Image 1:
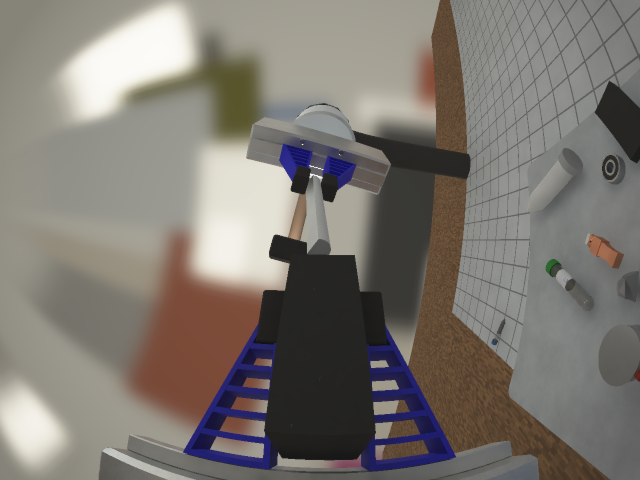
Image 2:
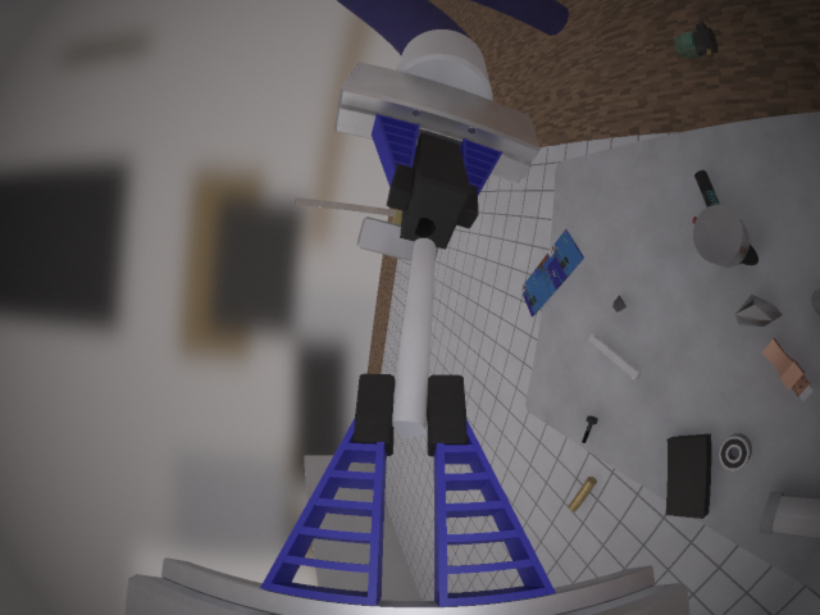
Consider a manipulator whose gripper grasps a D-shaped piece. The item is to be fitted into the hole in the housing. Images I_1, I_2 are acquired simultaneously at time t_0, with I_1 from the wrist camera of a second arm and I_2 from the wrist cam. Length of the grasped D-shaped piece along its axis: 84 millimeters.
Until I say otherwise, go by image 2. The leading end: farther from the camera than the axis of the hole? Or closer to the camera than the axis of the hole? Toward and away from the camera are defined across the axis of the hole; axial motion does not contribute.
farther
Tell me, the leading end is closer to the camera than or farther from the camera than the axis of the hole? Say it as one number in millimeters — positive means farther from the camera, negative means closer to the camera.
3
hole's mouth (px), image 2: [423, 227]
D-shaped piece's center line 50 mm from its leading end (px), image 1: [314, 201]
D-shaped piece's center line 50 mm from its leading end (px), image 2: [415, 334]
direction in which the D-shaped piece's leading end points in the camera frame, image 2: [0.08, -0.69, 0.72]
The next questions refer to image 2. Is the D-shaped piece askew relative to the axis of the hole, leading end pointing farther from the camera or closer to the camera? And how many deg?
farther, 3 degrees
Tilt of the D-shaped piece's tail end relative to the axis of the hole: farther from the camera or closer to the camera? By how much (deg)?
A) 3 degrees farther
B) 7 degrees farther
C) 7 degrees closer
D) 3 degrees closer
D
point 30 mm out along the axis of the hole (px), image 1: [317, 231]
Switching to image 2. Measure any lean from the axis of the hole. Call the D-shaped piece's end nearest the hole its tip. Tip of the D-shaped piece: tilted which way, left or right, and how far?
3° to the right
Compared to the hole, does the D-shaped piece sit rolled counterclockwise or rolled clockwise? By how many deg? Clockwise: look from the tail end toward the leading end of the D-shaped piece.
counterclockwise, 34 degrees
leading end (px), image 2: [423, 247]
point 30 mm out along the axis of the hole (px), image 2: [424, 270]
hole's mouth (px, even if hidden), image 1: [315, 272]
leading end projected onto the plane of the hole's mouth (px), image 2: [423, 233]
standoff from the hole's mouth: 11 mm
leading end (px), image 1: [318, 249]
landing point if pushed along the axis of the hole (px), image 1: [317, 266]
